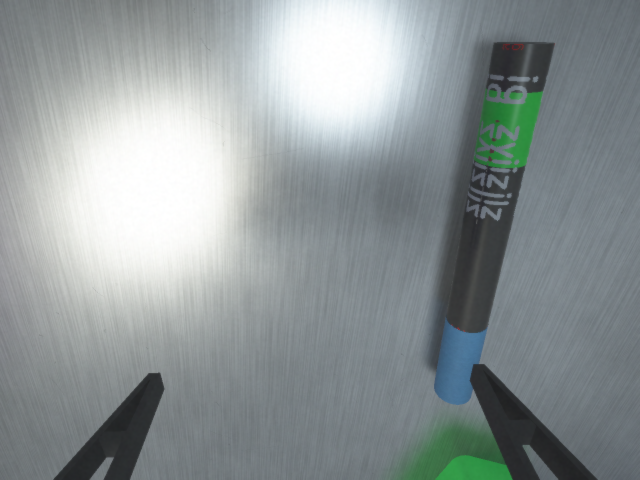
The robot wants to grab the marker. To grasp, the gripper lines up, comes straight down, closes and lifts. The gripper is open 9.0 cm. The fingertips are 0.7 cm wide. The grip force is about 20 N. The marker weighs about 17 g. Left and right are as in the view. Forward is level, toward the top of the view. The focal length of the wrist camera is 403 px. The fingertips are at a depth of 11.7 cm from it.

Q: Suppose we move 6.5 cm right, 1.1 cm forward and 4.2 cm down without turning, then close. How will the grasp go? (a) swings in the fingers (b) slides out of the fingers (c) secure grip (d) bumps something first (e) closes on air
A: c

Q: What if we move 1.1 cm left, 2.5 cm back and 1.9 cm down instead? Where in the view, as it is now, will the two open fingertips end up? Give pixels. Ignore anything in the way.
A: (160, 389) and (409, 382)

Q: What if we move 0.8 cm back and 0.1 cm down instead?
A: (167, 398) and (466, 390)

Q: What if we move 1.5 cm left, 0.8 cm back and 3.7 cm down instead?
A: (158, 320) and (394, 314)

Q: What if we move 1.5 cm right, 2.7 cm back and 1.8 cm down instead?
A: (235, 393) and (482, 386)
